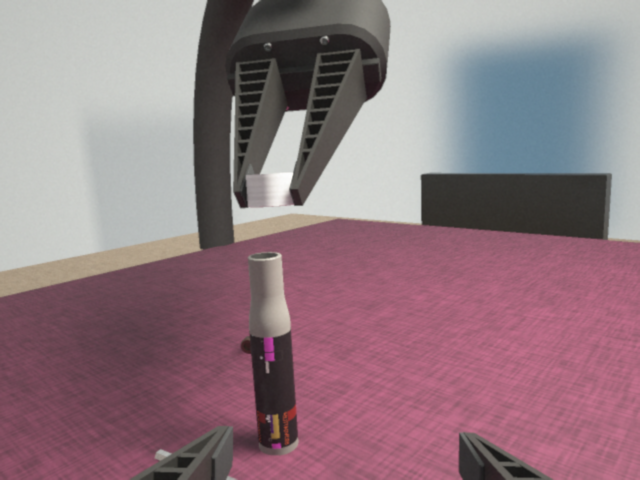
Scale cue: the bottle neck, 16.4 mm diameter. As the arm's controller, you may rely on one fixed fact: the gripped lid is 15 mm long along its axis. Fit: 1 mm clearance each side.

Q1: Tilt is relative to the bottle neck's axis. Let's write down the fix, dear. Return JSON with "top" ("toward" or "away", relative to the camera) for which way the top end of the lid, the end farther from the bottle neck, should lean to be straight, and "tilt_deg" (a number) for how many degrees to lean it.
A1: {"top": "toward", "tilt_deg": 4}
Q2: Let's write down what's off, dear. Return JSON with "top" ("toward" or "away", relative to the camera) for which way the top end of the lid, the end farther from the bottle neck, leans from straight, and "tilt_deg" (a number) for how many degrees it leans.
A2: {"top": "away", "tilt_deg": 4}
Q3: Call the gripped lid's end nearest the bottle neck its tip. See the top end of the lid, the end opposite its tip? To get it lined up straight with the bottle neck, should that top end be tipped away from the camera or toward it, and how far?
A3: Toward the camera, 4 degrees.
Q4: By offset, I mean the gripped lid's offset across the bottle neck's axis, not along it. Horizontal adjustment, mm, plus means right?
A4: -5 mm
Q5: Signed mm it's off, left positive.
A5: -5 mm
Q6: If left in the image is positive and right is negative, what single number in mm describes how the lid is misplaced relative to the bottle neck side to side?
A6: -5 mm
